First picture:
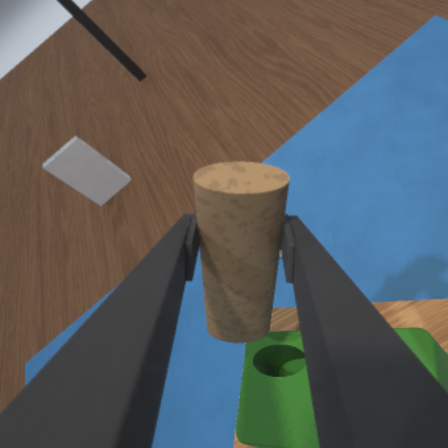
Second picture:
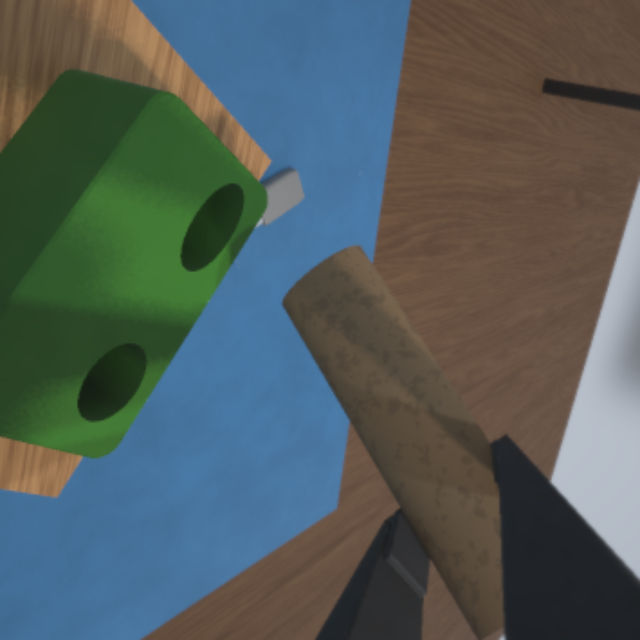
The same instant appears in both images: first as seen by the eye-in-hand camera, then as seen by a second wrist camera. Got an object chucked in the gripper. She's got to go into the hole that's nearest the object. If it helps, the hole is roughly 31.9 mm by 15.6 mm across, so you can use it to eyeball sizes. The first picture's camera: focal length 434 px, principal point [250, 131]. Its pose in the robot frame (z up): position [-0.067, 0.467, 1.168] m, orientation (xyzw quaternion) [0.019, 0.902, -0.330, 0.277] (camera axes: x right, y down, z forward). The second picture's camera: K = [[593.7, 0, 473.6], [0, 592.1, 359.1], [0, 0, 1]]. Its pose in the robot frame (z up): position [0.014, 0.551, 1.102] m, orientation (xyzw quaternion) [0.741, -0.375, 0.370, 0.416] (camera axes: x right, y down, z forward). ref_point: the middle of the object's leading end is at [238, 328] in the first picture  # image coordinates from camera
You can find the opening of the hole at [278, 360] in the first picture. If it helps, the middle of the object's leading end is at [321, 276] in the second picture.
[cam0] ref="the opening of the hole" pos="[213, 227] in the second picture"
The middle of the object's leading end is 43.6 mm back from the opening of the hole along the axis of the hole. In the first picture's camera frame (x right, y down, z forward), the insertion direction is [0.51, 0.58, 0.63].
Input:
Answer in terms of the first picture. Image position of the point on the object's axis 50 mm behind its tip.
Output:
[239, 272]
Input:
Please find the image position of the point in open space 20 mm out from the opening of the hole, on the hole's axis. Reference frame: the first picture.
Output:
[259, 350]
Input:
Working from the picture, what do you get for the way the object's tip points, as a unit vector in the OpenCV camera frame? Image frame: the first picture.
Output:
[-0.03, 0.74, 0.67]
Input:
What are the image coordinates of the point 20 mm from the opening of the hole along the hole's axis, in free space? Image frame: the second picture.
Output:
[259, 244]
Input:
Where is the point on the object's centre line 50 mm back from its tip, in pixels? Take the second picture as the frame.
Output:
[409, 418]
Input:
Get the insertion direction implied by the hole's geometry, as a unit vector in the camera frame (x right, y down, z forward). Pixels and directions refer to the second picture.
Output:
[-0.86, -0.34, 0.38]
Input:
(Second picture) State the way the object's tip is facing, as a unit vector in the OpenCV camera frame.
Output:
[-0.54, -0.79, 0.29]
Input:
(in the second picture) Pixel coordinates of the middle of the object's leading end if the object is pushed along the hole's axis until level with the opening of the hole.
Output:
[217, 237]
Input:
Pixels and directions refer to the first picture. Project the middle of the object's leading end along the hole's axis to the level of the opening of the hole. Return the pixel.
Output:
[282, 353]
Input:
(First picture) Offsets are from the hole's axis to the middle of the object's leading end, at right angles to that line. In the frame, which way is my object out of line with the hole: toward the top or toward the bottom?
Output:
top
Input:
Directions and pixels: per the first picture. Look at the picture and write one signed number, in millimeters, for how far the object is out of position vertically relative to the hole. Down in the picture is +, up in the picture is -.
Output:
-4 mm
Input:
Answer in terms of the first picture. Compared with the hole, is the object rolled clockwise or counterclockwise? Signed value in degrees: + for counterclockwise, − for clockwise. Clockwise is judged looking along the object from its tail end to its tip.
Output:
10
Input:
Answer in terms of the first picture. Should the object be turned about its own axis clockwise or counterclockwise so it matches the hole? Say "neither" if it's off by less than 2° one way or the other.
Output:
clockwise
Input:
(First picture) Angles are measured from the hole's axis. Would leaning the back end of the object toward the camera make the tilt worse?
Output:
Yes
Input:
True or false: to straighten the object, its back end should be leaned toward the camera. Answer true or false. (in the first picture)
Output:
false
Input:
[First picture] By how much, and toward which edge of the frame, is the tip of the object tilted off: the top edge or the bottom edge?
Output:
20° toward the bottom edge
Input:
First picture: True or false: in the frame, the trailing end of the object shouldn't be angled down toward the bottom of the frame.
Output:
False
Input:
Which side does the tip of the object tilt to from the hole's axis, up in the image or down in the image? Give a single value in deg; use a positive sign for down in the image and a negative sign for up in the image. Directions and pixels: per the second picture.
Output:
-33
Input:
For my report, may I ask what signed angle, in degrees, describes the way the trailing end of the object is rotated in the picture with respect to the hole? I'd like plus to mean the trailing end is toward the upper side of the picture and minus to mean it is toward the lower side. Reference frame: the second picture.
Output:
-33°
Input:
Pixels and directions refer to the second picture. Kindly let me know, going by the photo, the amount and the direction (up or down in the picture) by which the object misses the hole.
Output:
Down, 3 mm
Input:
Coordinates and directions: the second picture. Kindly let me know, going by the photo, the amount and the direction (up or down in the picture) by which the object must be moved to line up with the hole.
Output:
Up, 3 mm
